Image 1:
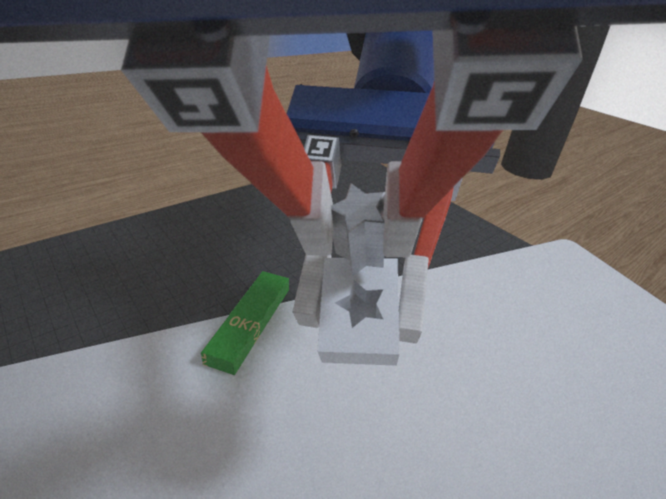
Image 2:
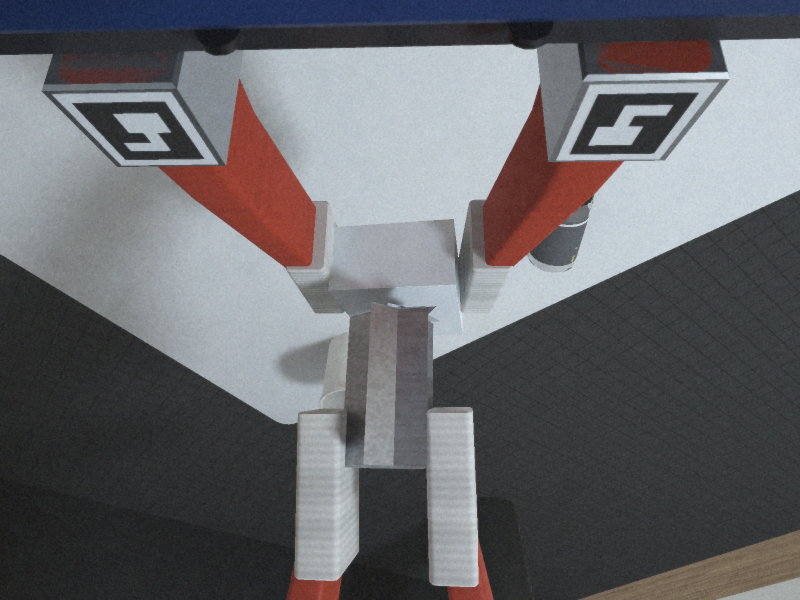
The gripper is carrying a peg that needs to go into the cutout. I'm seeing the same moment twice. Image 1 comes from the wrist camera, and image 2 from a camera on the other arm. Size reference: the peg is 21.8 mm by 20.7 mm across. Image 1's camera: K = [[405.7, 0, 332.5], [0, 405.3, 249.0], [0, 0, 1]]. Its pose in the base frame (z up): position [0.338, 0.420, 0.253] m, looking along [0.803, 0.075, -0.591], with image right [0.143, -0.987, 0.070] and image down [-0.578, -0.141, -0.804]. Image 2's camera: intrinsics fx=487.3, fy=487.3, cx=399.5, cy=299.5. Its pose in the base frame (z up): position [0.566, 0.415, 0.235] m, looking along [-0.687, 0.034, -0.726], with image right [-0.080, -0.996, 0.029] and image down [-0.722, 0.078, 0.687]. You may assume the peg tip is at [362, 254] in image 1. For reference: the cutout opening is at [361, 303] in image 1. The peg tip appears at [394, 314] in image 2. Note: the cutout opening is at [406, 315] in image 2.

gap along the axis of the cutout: 6.8 mm
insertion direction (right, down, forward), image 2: [0.02, -0.93, 0.36]
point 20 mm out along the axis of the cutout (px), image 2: [405, 382]
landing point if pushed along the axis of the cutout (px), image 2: [394, 289]
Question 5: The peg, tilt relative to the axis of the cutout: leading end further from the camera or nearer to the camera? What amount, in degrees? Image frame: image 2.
nearer, 1°
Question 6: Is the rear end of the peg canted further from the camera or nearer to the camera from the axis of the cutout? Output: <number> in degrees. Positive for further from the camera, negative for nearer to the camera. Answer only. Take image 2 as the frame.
+1
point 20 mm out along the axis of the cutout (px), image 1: [360, 284]
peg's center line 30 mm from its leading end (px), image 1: [360, 216]
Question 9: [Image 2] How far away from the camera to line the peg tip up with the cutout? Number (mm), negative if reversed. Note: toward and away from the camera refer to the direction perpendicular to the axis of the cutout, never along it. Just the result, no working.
+19.9
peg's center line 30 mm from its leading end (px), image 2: [390, 438]
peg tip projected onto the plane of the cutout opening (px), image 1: [362, 261]
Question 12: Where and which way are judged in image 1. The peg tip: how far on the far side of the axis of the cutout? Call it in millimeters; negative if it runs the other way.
+20.2
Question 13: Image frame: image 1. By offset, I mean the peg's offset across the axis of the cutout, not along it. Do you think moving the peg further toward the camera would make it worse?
No
